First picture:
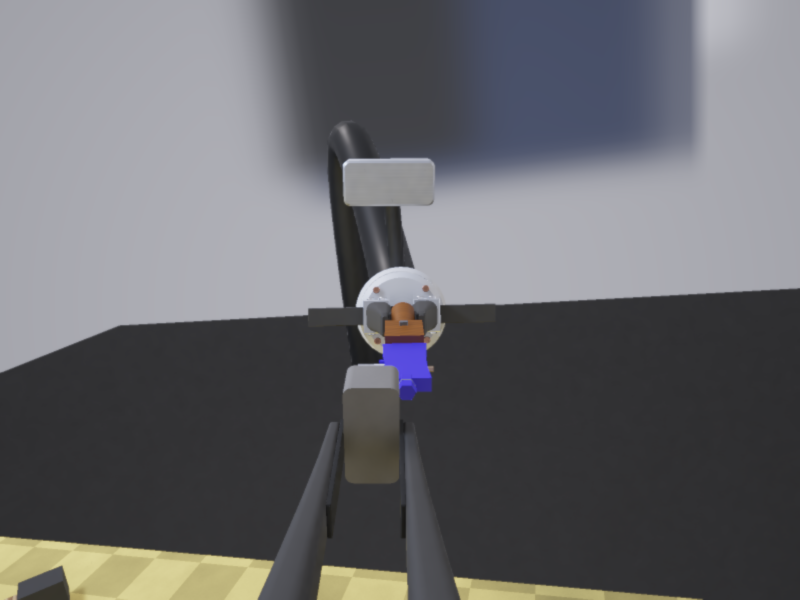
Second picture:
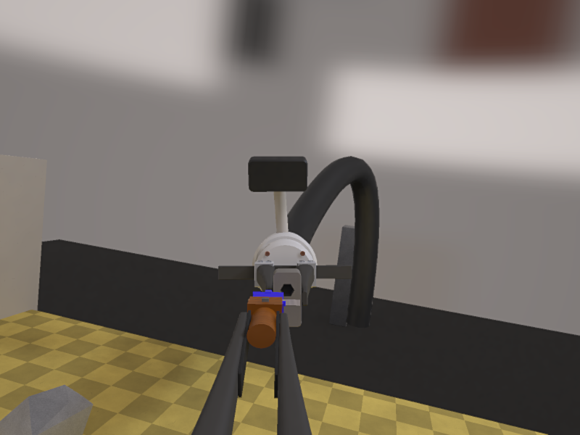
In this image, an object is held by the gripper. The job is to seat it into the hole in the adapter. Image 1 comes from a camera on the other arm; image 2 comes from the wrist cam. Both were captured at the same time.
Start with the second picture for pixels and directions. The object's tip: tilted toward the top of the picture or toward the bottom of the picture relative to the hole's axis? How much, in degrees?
0°
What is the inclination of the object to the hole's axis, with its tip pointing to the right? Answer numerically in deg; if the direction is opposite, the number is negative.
0
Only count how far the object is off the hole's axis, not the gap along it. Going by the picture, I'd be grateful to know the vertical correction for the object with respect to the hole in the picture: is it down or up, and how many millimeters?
Up, 2 mm
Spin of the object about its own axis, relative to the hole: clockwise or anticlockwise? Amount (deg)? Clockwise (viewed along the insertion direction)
Clockwise, 2°
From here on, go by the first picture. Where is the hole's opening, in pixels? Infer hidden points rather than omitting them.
(373, 395)
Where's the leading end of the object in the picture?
(406, 392)
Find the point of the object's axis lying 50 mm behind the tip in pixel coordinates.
(404, 337)
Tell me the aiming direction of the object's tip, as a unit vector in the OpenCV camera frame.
[0.00, 0.32, -0.95]
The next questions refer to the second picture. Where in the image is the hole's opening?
(287, 290)
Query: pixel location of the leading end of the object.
(268, 294)
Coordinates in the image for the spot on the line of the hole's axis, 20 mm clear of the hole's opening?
(287, 296)
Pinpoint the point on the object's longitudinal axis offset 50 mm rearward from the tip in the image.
(264, 315)
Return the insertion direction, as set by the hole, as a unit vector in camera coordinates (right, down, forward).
[-0.01, 0.00, 1.00]
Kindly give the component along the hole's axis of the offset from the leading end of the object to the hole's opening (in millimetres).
5 mm
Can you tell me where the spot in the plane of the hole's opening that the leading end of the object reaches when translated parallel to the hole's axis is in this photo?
(268, 293)
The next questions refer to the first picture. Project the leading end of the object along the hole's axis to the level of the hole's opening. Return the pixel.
(407, 400)
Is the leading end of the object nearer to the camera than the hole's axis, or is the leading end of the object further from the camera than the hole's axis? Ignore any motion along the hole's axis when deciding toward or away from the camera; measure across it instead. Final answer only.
Further
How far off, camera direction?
2 mm too far from the camera.
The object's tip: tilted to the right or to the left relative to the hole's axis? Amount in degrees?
0°
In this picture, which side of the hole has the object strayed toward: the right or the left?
It has strayed toward the right.
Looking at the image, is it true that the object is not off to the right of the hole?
No
